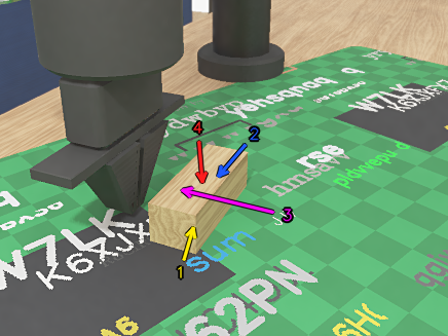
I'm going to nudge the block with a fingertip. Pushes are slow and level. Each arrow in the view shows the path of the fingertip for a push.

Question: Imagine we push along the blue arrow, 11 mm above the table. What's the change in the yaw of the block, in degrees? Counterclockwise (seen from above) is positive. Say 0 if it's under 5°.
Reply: 0
